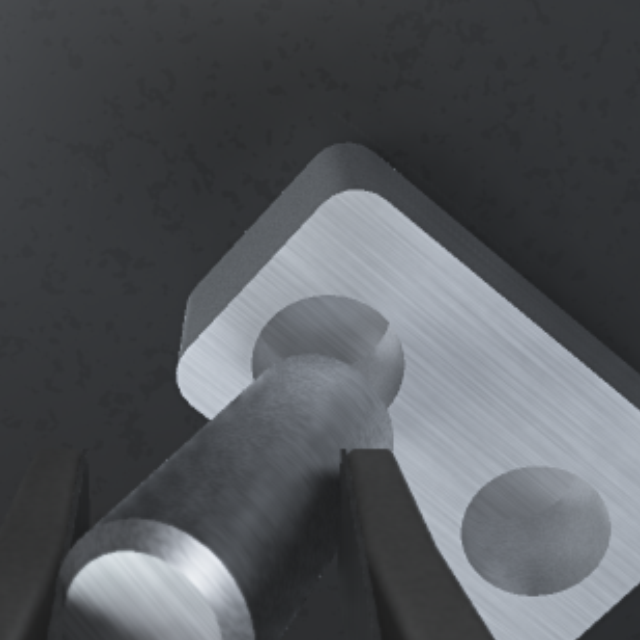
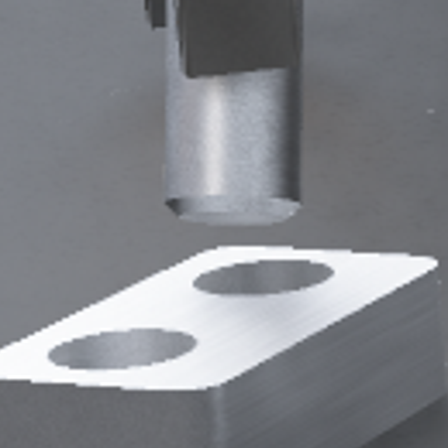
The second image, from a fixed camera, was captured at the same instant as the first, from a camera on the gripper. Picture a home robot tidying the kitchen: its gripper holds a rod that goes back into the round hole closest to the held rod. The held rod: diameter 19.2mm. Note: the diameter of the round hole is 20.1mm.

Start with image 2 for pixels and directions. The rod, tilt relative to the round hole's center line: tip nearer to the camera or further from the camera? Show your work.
If it were straight, the rod would be seen about 76° from end-on
It's seen about 97° from end-on
Its rear end leans 97 - 76 = 21° further from the camera, so its tip points nearer to the camera
Answer: Nearer
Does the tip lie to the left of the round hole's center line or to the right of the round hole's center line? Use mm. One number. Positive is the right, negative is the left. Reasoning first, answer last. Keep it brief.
Tip at [232, 218], round hole at [263, 277]
Gap along the axis ≈ 9.0 mm
Pushed straight in, it lands at [238, 278]
Its miss has a component of 24.8 px to the left
Scale that way ≈ 7.1 px/mm
Offset = 24.8 / 7.1 = 3.5 mm
Answer: -3.5
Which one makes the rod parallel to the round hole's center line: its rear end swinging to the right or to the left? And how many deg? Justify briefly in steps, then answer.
Tip at [232, 218]
10 mm back along its center line: [233, 149]
If it were straight, that would be at [226, 150]
The difference has a component of 7.6 px to the right
At about 7.15 px/mm, that's 7.6 / 7.15 = 1.1 mm
Its rear end leans asin(1.1 / 10) = 6° that way, so its tip points to the left
Answer: 6° left
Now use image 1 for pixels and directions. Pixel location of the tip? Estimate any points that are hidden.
[322, 425]
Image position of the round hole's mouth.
[327, 365]
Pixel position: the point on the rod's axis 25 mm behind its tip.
[253, 506]
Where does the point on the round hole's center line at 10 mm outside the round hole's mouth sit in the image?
[331, 405]
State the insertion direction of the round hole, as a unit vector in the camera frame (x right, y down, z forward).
[0.04, -0.25, 0.97]
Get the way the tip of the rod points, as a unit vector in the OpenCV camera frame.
[0.37, -0.08, 0.92]
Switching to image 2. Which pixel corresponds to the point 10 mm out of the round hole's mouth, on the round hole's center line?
[257, 210]
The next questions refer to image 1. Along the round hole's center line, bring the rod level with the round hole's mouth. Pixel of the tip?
[319, 388]
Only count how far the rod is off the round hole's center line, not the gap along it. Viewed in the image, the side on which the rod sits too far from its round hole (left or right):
Left
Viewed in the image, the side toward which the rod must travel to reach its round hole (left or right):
Right
